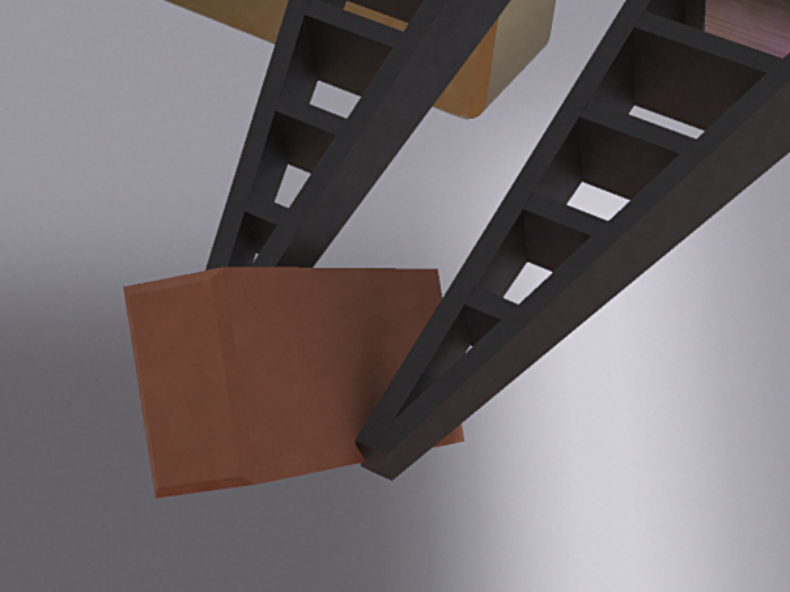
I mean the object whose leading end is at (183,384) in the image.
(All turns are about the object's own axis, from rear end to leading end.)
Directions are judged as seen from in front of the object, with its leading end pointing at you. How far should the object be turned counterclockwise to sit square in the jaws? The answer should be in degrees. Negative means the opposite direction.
-31
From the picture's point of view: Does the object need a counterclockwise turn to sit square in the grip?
No
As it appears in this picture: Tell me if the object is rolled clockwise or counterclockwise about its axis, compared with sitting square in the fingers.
Counterclockwise
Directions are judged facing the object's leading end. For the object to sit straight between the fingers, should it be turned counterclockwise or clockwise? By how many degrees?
Clockwise, 31°
